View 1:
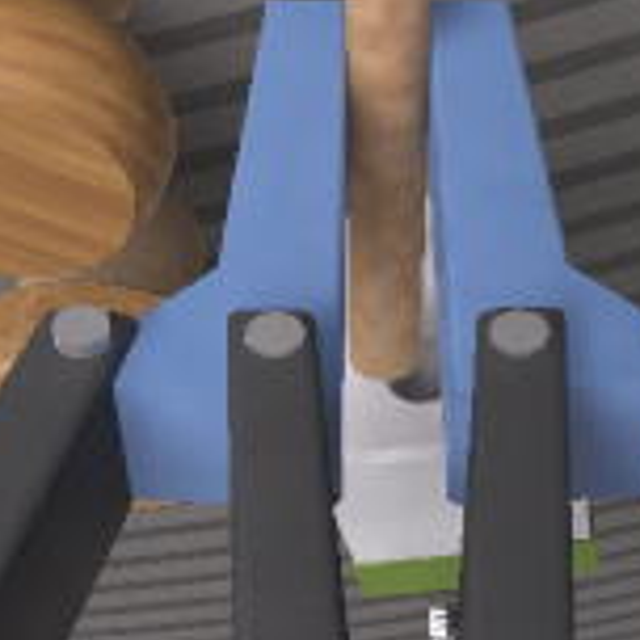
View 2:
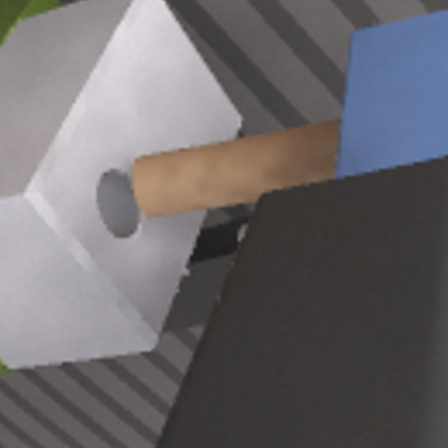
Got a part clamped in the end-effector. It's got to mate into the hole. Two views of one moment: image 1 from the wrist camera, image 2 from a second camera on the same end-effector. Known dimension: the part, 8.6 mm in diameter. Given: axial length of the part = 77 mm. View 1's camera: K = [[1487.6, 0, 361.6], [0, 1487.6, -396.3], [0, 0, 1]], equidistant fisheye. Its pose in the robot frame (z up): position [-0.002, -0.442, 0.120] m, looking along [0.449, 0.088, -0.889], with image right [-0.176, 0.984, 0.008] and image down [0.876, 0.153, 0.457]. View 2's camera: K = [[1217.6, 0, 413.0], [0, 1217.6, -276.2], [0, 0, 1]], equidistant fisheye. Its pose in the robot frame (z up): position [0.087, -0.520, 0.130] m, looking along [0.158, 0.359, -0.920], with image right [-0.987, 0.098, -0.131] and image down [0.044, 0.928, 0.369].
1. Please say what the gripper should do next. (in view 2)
Swing the part's back end 4° toward the top of the picture and 12° toward the viewer, pivoting on its leading end. Move the part 2 mm toward the bottom of the picture and 4 mm away from the viewer. Then push it straight in.
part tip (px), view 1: (384, 355)
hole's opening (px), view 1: (424, 369)
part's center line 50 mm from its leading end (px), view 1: (388, 24)
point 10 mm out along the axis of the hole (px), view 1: (412, 325)
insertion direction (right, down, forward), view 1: [0.18, 0.87, 0.45]
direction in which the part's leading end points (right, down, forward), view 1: [0.00, 0.94, 0.33]
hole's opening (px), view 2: (120, 204)
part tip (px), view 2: (145, 187)
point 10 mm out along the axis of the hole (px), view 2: (177, 191)
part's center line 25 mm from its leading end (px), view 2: (322, 155)
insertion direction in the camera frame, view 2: [-0.89, 0.36, 0.27]
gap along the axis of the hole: 8 mm
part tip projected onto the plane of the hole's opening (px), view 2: (99, 197)
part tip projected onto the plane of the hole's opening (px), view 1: (395, 389)

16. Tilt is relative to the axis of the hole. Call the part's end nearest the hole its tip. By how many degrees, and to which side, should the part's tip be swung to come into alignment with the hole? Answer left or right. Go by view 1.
12 degrees, right

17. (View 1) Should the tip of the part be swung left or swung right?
It should be swung right.
